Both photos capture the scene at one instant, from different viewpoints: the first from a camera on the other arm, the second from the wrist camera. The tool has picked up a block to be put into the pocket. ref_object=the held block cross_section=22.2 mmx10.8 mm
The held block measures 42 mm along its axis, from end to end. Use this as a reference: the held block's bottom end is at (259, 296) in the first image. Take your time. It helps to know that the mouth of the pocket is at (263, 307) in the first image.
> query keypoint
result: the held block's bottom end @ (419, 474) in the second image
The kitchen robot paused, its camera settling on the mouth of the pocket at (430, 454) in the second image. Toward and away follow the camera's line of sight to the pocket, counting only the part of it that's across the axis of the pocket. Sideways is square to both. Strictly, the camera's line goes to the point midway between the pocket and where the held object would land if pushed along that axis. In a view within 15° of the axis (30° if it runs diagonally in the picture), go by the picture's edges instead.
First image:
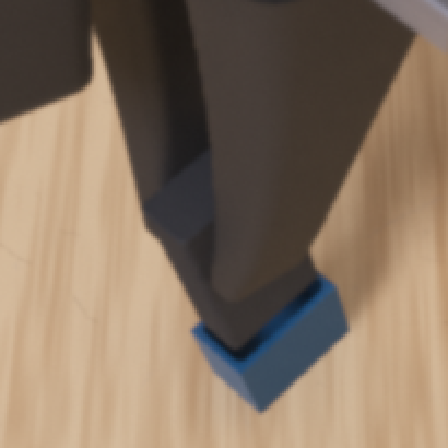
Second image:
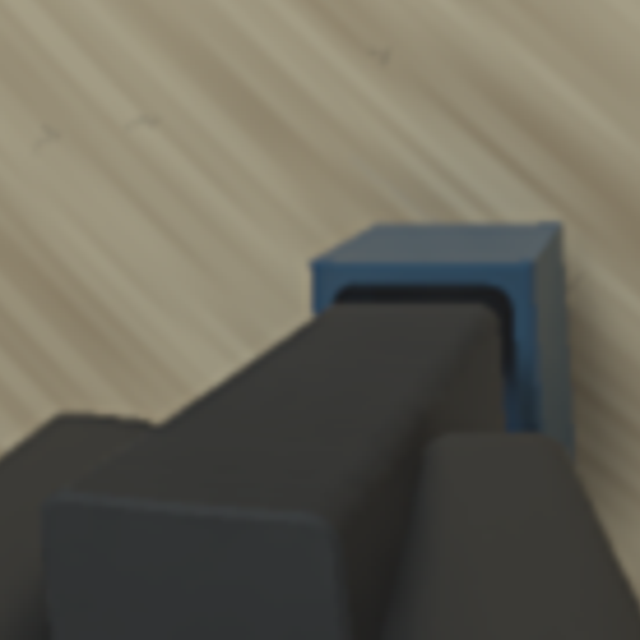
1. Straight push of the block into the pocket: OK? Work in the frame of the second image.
Yes. It's lined up and straight, so guide it straight in.
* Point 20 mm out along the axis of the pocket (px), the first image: (242, 258)
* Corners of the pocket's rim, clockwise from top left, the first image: (199, 328), (285, 251), (326, 285), (240, 365)
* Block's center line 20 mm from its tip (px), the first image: (238, 246)
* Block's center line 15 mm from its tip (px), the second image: (367, 553)
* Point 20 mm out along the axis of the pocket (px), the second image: (364, 554)
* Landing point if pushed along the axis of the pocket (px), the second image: (431, 455)
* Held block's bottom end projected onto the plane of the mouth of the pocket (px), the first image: (263, 306)
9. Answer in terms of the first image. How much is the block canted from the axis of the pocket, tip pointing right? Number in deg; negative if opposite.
0
